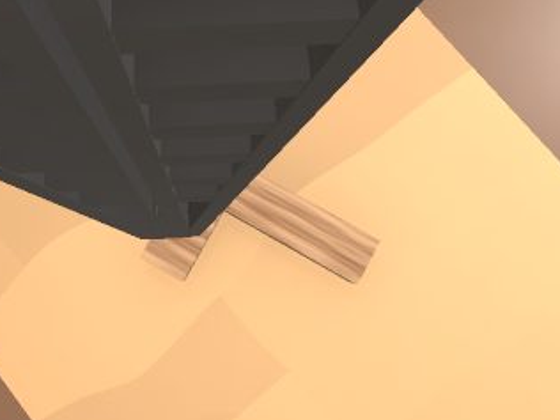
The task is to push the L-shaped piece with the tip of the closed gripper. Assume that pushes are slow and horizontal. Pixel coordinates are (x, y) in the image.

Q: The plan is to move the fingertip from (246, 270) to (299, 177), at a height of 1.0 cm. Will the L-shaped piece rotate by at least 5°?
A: Yes
